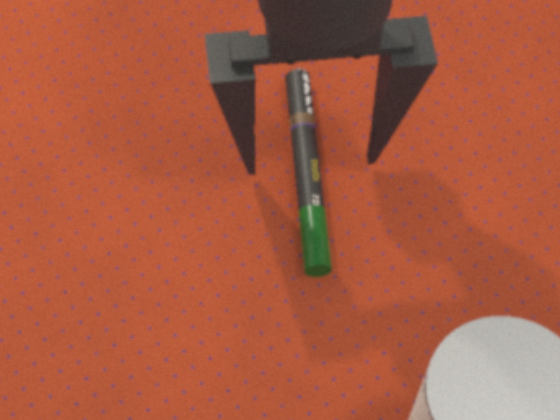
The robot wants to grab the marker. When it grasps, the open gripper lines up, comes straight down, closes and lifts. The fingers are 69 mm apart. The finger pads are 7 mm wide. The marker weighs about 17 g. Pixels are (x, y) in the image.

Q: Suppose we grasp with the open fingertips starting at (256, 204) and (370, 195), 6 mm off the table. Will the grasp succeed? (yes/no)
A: yes
